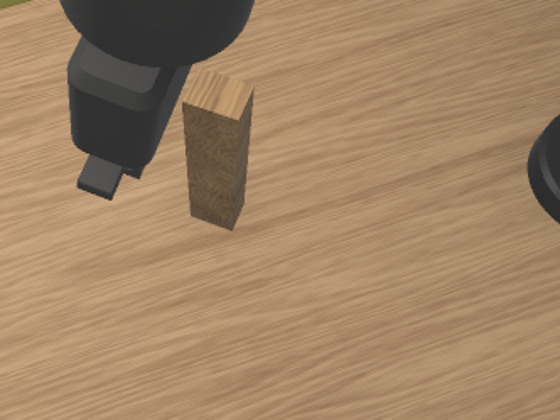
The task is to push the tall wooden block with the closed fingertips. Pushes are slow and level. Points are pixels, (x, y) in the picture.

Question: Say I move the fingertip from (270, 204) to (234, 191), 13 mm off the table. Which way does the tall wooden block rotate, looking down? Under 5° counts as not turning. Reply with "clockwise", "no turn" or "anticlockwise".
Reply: anticlockwise
